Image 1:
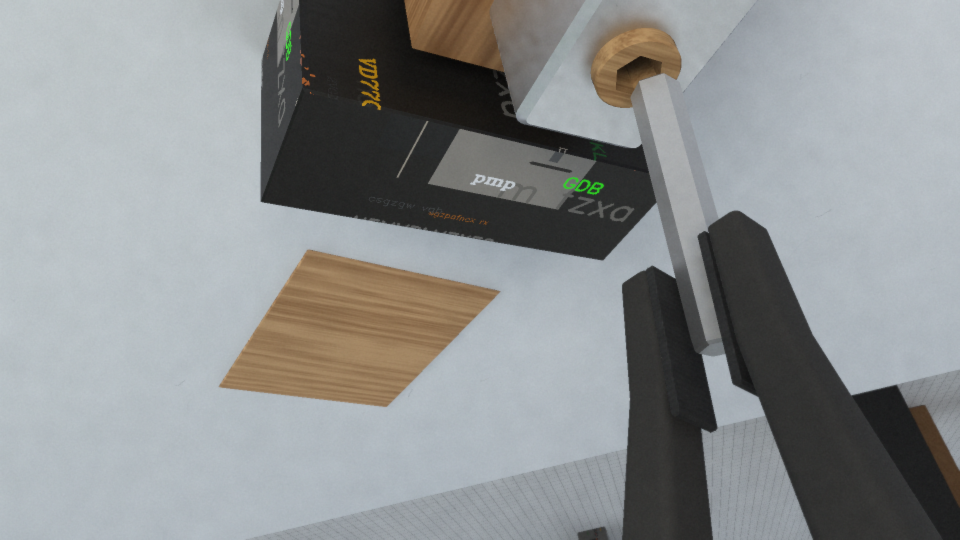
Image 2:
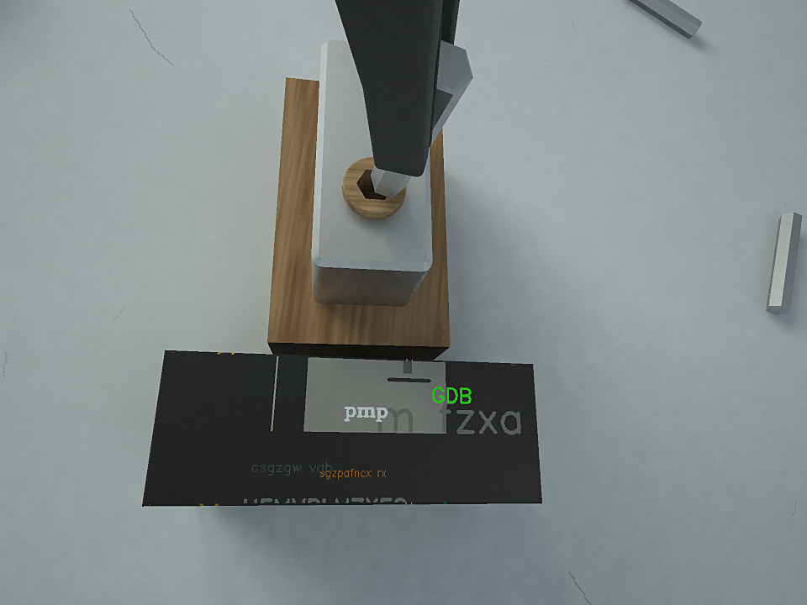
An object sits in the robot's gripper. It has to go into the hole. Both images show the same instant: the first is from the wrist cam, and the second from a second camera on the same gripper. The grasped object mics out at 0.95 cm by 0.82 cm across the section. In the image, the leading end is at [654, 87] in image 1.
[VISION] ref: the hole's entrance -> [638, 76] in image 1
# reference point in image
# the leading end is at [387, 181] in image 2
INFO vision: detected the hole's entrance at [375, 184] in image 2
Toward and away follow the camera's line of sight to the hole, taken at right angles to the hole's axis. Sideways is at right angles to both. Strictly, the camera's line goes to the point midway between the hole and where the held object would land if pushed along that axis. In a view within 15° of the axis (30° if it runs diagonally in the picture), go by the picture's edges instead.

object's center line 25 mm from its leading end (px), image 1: [684, 199]
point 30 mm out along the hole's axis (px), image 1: [685, 194]
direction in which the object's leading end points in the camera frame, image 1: [-0.12, -0.90, 0.42]
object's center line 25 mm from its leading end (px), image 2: [408, 140]
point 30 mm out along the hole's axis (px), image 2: [391, 111]
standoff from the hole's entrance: 2.1 mm
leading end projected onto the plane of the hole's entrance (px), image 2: [386, 185]
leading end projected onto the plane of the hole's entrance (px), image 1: [651, 80]
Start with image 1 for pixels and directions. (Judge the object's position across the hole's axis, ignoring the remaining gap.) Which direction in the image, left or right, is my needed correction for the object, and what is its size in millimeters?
Left, 1.9 mm
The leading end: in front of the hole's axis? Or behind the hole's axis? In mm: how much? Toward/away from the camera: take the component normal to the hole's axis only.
behind, 2.4 mm
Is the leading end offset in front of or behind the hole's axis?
behind
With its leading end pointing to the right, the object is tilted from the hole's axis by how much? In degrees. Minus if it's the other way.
6
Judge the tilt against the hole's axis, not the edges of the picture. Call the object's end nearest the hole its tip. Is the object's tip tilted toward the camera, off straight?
Yes.
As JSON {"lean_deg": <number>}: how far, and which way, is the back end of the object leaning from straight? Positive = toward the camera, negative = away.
{"lean_deg": -8}
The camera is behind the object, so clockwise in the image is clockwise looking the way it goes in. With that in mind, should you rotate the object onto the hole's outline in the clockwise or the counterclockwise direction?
Rotate it in the counterclockwise direction.
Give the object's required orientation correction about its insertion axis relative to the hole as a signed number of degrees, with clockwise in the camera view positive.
-14°
